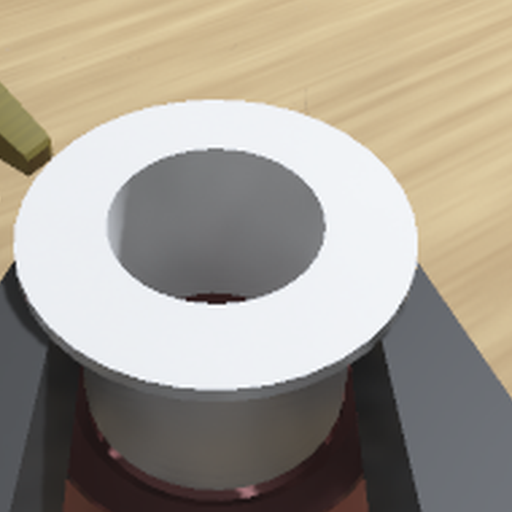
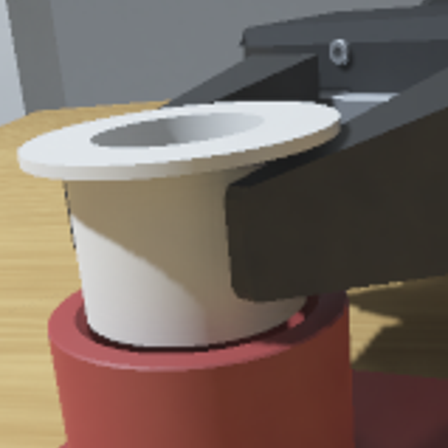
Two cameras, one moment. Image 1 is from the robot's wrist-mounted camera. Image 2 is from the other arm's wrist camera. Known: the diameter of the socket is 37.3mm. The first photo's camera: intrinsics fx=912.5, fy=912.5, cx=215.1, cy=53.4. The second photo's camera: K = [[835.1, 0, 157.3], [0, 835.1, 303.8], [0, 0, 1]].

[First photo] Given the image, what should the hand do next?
It's lined up and straight, so guide it straight in.
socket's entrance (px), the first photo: [215, 367]
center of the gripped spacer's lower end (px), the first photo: [215, 367]
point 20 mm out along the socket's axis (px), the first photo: [215, 270]
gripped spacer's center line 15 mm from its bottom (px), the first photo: [215, 295]
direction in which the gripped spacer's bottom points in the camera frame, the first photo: [0.00, 0.83, 0.55]
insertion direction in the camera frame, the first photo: [0.00, 0.83, 0.55]
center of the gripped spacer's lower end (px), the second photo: [195, 301]
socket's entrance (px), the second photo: [195, 302]
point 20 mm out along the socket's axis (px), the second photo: [182, 186]
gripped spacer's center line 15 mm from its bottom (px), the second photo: [186, 215]
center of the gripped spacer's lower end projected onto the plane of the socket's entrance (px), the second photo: [195, 302]
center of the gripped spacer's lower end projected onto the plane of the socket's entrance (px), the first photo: [215, 367]
